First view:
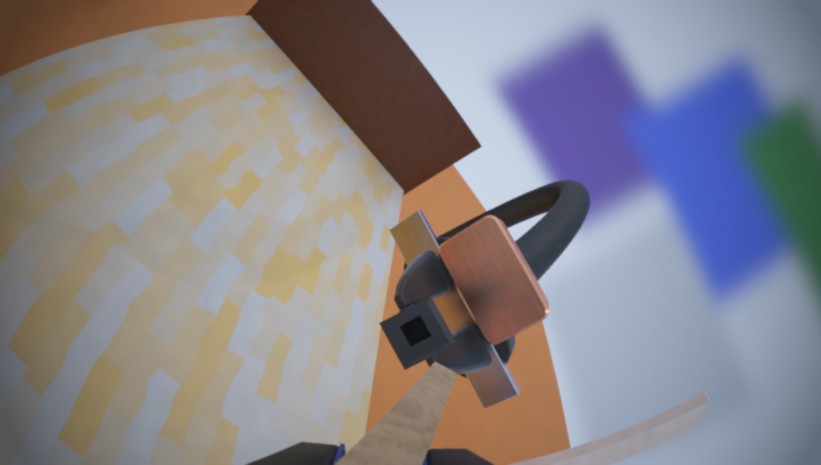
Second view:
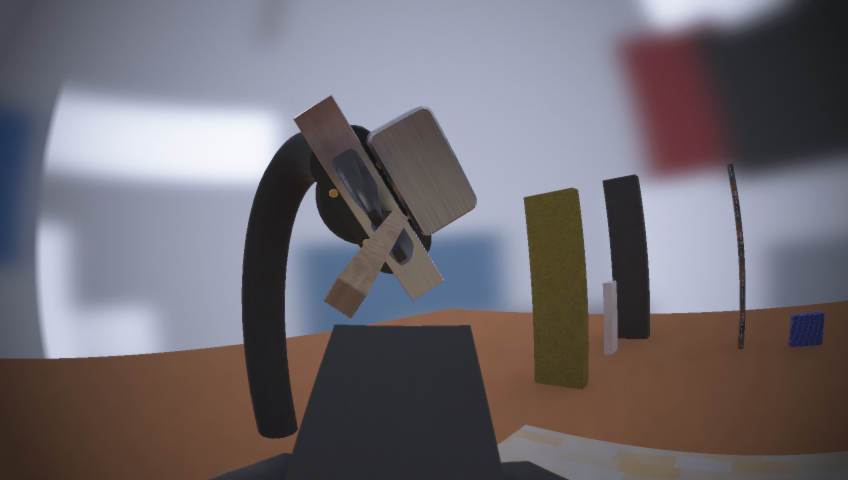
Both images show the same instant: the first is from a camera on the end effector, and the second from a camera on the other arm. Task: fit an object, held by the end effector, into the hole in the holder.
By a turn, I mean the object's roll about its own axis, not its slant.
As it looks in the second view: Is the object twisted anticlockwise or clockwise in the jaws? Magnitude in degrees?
anticlockwise, 28°
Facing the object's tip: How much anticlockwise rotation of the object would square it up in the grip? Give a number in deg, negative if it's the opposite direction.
-28
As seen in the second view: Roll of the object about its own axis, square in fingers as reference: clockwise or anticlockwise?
anticlockwise
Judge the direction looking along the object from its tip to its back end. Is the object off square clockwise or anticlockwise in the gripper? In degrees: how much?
anticlockwise, 28°
